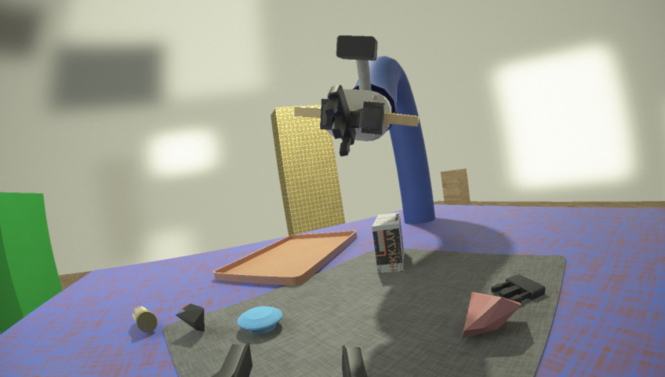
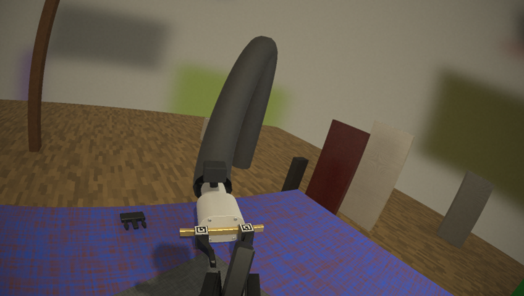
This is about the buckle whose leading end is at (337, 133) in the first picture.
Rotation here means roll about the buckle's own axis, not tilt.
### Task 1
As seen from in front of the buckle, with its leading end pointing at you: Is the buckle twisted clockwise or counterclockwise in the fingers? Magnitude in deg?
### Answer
counterclockwise, 15 degrees
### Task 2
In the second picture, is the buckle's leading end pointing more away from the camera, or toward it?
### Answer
away
